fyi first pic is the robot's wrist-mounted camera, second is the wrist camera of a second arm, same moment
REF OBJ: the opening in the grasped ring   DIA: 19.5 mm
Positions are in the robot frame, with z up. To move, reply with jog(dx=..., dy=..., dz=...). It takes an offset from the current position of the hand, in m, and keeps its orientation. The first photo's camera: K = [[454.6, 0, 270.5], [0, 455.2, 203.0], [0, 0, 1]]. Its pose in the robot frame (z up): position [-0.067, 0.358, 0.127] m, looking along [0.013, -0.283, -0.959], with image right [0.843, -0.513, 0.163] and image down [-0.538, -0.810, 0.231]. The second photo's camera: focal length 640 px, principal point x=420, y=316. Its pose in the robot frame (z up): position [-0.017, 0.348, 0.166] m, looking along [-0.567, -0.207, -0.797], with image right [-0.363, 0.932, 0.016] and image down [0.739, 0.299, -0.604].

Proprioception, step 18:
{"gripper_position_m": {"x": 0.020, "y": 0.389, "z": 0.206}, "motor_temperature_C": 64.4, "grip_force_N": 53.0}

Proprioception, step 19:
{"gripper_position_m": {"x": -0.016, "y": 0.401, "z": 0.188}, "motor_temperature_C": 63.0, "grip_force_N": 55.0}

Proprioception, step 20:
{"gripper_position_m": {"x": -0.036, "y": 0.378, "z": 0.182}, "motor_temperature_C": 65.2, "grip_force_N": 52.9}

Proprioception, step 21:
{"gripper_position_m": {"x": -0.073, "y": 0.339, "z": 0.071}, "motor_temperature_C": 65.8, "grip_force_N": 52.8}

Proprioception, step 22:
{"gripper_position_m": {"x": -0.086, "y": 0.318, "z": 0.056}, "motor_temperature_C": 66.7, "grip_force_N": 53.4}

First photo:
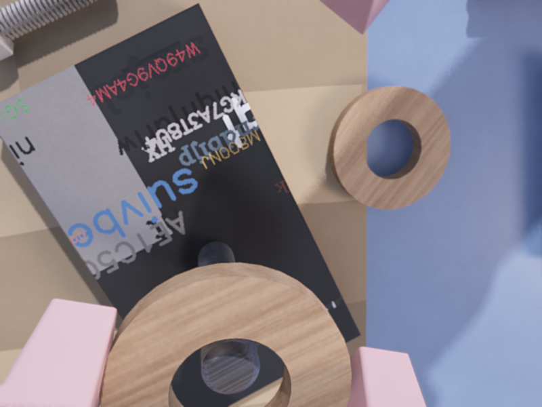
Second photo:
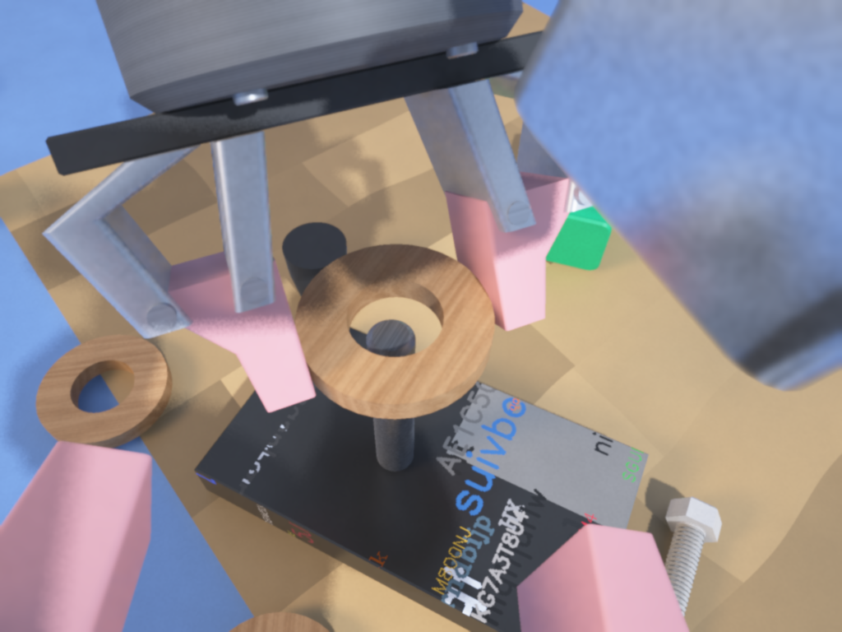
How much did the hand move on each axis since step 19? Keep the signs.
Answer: {"x": -0.070, "y": -0.083, "z": -0.132}
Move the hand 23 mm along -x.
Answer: jog(dx=-0.023, dy=0.000, dz=0.000)
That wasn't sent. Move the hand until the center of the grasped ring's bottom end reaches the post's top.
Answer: jog(dx=0.000, dy=-0.001, dz=-0.001)
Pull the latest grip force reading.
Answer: 53.4 N
